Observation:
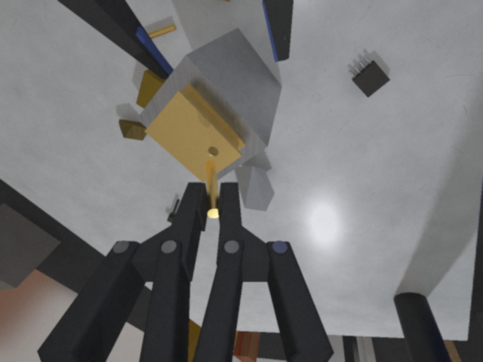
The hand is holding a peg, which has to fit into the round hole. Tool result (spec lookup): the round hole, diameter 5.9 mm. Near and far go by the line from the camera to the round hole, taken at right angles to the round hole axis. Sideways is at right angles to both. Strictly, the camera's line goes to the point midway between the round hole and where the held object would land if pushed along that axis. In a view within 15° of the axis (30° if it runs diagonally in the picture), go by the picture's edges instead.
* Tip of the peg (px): (210, 164)
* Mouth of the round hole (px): (212, 151)
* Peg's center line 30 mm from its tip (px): (213, 202)
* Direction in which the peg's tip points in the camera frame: [-0.16, -0.63, 0.76]
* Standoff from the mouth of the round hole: 12.8 mm
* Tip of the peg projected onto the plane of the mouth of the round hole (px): (217, 152)
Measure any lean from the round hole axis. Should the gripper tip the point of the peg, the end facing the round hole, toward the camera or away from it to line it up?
Toward the camera
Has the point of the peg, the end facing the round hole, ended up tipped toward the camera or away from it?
Away from it
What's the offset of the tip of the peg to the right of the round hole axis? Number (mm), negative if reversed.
2.4
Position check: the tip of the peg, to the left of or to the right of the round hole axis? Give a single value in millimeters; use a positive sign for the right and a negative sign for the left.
2.4
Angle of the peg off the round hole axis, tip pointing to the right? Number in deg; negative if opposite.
-17
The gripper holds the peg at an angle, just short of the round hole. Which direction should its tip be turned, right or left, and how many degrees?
Right, 17 degrees
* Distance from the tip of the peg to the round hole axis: 2.7 mm
